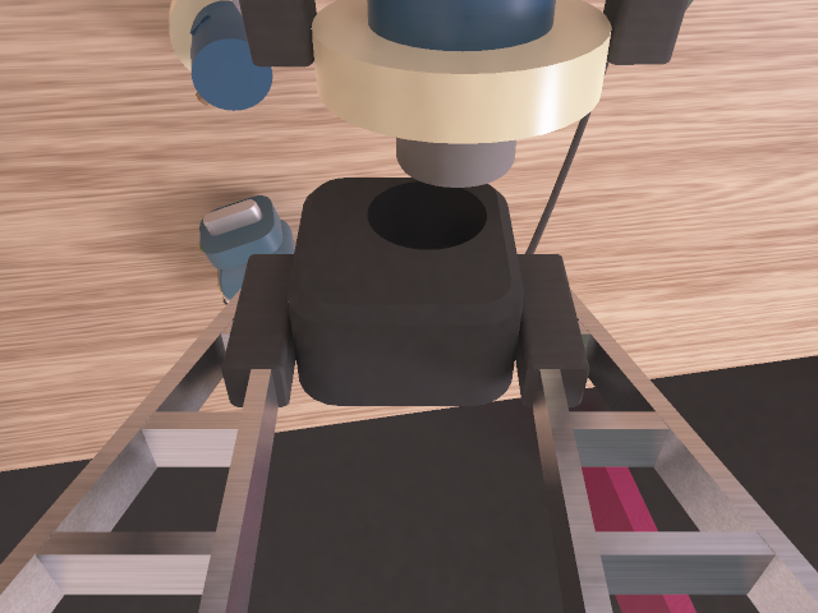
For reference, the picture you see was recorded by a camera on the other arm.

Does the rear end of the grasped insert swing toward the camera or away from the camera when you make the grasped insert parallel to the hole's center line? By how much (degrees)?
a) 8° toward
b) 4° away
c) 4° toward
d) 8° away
c
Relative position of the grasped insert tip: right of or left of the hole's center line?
right
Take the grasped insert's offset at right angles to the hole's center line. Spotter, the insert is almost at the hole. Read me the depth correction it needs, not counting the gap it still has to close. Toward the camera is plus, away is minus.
+4.8 mm
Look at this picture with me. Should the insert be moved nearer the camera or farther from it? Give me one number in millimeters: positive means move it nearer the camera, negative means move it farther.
+4.8 mm
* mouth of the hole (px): [427, 213]
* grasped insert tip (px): [455, 160]
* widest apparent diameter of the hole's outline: 119 px
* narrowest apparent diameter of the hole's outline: 68 px
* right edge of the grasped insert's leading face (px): [511, 161]
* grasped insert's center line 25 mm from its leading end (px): [460, 15]
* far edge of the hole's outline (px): [428, 181]
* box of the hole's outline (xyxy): [367, 181, 486, 249]
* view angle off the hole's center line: 55°
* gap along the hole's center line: 8.3 mm
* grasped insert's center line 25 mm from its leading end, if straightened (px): [462, 19]
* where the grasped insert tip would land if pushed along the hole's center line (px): [453, 199]
